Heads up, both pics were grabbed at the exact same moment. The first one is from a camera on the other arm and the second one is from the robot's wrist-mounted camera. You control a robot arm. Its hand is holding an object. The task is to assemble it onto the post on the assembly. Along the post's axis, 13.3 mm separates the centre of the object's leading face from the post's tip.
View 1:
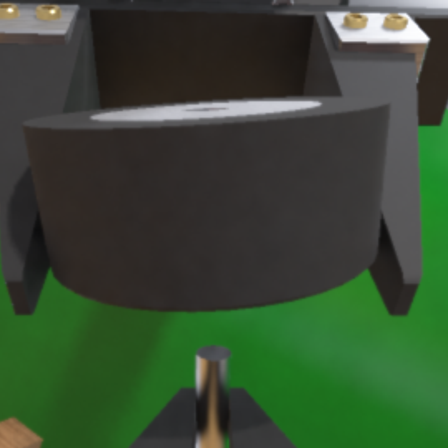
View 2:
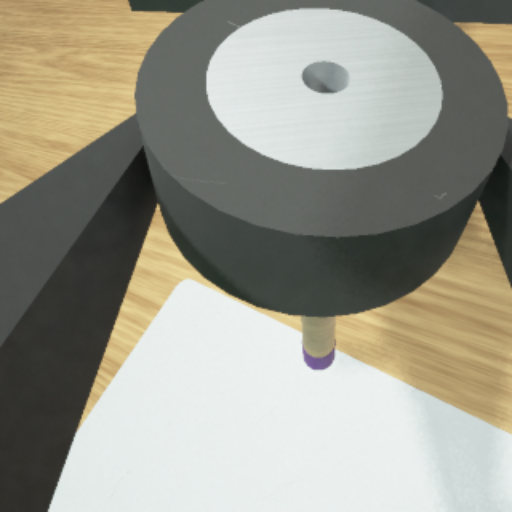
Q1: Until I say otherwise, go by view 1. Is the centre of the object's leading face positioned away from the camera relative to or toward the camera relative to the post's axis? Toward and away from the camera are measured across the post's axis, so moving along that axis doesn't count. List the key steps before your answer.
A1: View 1: leading end at (213, 254), post at (213, 352)
View 2: leading end at (316, 170), post at (316, 191)
Let g be the gap along the axis, d the offset away from view 1's camera, and s the offset to the right in view 1
s ≈ -0.4 mm
In view 1 it looks 14.5 mm out along the axis: 0.9 g + 0.44 d = 14.5
In view 2 it looks 3.2 mm out along the axis: 0.58 g - 0.81 d + 0.05 s = 3.2
Solving: g = 13.4 mm, d = 5.6 mm
Answer: Away

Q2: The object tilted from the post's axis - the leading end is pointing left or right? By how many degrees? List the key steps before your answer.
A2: Leading end at (213, 254)
10 mm back along its center line: (209, 183)
If it were straight, that would be at (214, 183)
The difference has a component of 5.2 px left
At about 7.21 px/mm, that's 5.2 / 7.21 = 0.7 mm
Its back end leans asin(0.7 / 10) = 4° that way, so its leading end points right
Answer: Right, 4°

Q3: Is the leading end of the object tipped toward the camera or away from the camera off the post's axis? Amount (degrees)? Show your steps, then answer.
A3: If it were straight, the object would be seen about 74° from end-on
It's seen about 74° from end-on
Its back end leans 74 - 74 = 0°
Answer: 0°
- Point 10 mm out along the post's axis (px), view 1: (215, 289)
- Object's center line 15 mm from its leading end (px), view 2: (323, 100)
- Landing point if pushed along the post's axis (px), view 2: (317, 218)
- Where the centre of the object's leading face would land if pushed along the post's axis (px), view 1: (211, 337)

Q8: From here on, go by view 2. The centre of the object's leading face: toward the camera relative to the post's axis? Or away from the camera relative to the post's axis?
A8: Toward

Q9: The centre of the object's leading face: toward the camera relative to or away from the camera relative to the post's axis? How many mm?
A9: Toward, 5.7 mm
